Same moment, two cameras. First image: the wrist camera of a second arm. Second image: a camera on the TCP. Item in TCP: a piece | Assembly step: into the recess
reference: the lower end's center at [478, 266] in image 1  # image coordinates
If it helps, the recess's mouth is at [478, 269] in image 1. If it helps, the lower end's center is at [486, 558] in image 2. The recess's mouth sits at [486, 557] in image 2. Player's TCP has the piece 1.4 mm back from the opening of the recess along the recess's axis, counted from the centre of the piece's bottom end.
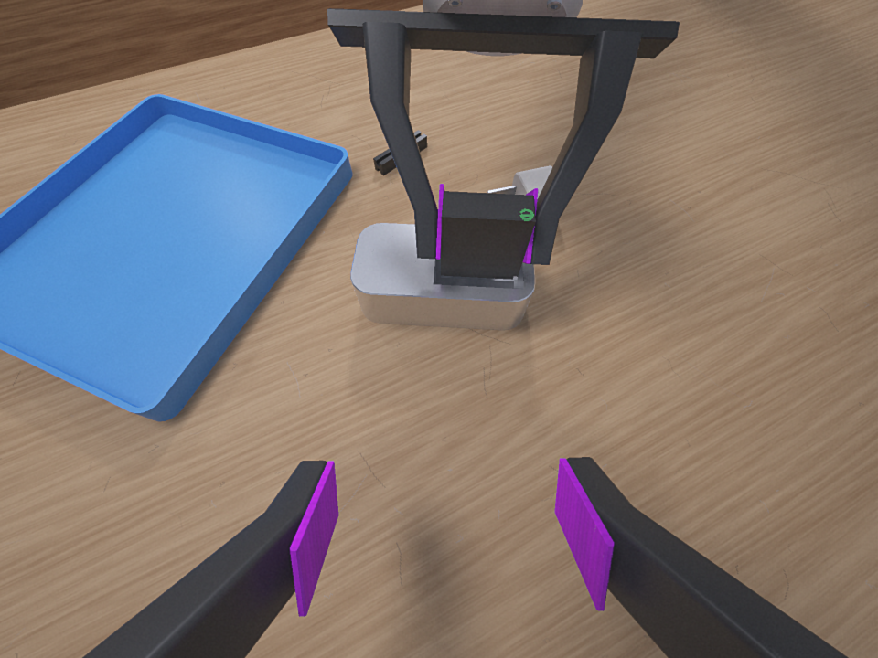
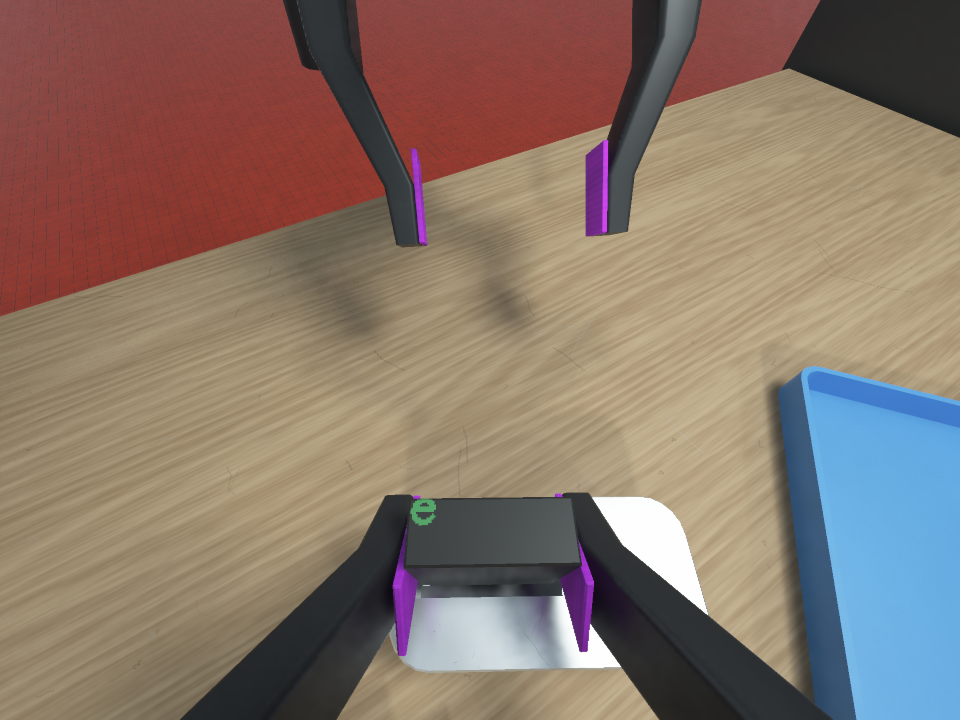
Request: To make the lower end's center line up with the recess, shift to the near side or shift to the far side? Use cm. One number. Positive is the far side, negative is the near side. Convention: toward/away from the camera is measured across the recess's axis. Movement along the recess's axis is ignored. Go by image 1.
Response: -0.05
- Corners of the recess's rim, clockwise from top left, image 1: [435, 250], [522, 254], [523, 289], [433, 284]
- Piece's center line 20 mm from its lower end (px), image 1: [483, 238]
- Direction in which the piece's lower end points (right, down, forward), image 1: [0.00, 0.46, 0.89]
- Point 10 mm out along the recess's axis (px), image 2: [487, 551]
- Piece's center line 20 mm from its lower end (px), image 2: [489, 546]
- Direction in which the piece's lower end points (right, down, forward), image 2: [-0.01, 0.56, 0.83]
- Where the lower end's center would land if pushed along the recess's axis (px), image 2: [486, 558]
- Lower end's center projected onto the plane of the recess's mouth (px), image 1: [478, 268]
